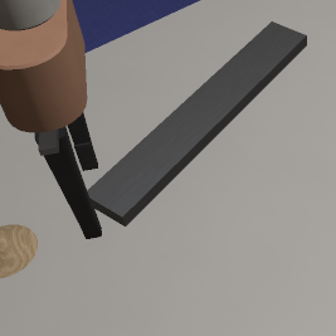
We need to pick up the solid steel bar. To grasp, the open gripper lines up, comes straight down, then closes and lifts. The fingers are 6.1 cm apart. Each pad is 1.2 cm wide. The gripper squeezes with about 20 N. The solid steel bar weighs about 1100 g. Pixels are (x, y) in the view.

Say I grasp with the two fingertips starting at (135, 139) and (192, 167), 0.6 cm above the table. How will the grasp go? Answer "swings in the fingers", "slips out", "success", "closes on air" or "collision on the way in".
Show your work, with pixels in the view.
Way in: clear.
The fingers overlap it by 0.6 cm from their tips.
Width at the pads: 4.1 cm
Once gripped, the pads press on it head-on.
Weight: about 1100 g
Center of mass: (207, 111), 5.9 cm horizontally from the middle of where it's gripped
That's more twist than the pads can resist.
Answer: swings in the fingers
